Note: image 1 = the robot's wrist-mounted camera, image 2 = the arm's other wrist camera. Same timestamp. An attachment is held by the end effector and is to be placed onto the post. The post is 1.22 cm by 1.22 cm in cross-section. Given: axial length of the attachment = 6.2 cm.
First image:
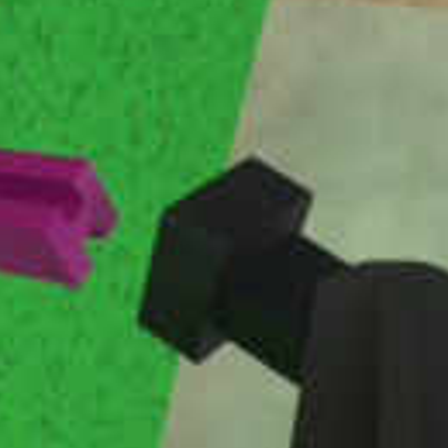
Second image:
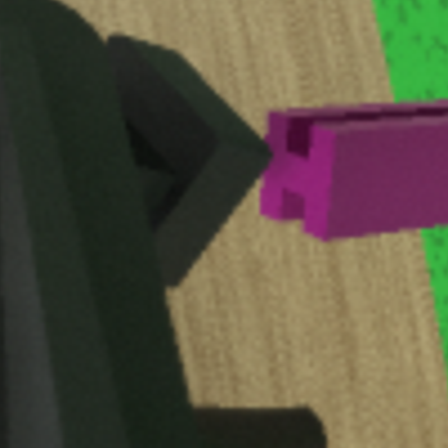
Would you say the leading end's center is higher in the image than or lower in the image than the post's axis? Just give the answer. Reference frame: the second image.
higher
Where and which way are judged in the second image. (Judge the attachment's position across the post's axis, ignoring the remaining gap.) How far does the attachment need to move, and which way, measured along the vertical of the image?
1.8 mm toward the bottom
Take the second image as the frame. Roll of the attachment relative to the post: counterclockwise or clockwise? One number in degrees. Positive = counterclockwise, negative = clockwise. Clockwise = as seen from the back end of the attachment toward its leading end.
-25
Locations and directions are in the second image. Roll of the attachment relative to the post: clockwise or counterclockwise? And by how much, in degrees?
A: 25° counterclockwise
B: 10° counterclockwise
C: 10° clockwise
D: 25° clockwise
D
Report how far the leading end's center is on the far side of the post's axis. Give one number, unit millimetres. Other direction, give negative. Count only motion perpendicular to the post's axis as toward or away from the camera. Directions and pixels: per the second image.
1.1
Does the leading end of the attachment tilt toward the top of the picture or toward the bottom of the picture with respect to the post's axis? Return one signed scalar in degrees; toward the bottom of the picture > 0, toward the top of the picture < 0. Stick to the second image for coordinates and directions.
10
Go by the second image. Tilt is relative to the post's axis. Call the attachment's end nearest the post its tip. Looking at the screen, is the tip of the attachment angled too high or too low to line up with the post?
Too low
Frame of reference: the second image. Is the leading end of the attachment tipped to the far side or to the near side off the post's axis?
far side
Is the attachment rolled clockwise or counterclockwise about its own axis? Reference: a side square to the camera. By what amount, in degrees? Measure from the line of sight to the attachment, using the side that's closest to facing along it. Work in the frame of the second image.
29° clockwise
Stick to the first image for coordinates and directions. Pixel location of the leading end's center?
(194, 238)
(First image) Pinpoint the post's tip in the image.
(83, 224)
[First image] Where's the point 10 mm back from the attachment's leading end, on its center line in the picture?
(256, 279)
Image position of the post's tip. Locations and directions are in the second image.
(295, 174)
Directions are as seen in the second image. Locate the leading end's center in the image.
(173, 168)
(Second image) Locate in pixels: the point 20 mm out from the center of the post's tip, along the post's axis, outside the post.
(146, 187)
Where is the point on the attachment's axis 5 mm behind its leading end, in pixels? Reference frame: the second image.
(144, 162)
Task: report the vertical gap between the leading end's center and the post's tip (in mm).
15.6
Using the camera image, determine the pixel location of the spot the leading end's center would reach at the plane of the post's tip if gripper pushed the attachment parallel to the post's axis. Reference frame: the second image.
(288, 158)
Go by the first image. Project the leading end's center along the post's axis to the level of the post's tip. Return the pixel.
(92, 221)
